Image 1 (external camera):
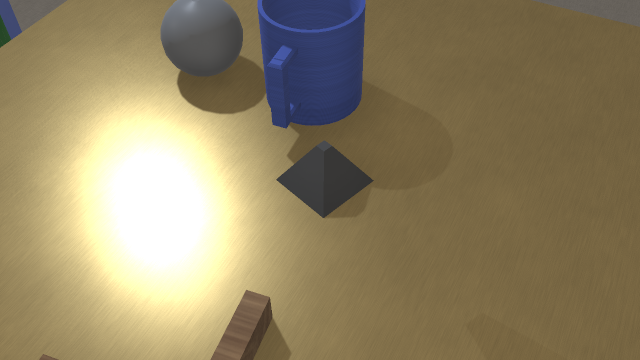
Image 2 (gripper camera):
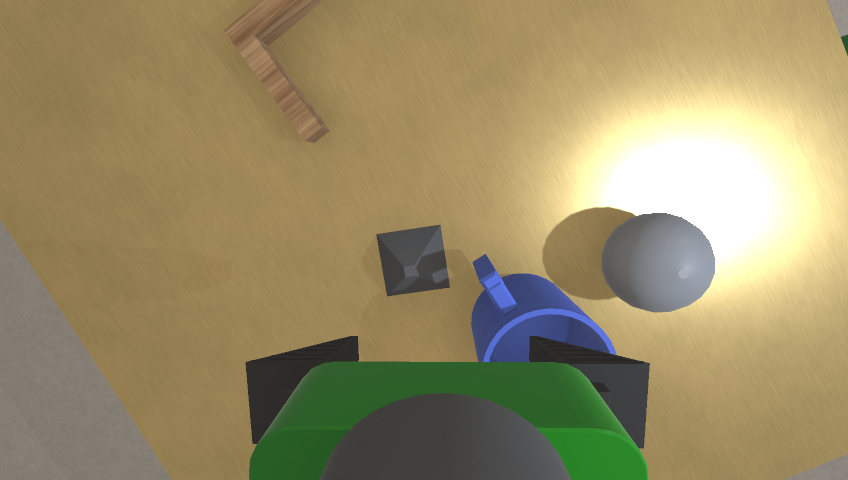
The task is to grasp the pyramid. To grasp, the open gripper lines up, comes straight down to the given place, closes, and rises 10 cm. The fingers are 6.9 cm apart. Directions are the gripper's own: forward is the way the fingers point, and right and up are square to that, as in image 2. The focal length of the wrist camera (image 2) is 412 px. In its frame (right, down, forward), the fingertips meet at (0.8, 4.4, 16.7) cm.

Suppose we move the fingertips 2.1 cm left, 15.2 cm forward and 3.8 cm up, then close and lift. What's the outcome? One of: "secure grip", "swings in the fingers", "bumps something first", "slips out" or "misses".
misses
